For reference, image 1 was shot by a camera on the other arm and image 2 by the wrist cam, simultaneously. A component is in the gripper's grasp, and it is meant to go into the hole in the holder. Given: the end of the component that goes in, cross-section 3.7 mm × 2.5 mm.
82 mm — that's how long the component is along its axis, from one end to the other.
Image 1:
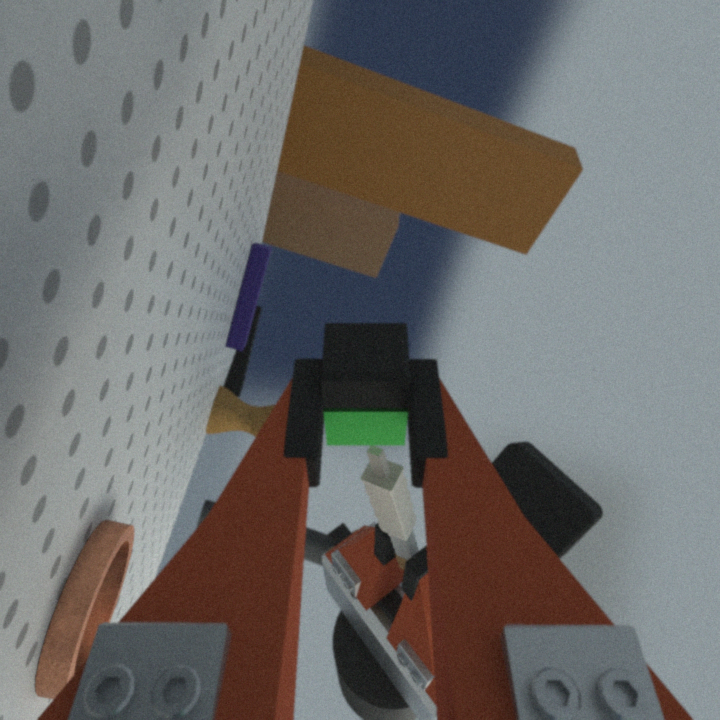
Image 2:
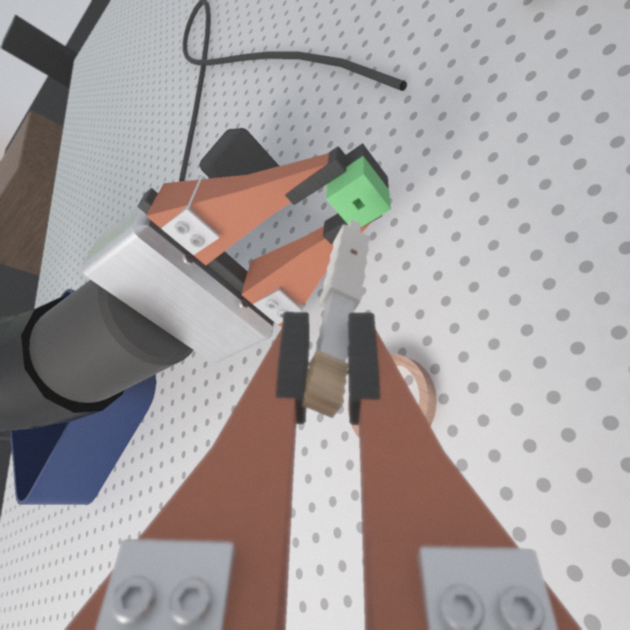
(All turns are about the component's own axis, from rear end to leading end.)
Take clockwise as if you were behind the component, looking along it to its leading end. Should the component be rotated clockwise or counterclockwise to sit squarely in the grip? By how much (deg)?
counterclockwise, 25°
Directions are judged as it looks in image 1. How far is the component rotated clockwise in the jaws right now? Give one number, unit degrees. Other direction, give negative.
-25
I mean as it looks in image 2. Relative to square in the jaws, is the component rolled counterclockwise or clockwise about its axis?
clockwise
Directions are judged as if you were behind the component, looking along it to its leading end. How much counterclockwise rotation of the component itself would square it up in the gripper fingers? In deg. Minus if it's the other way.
25
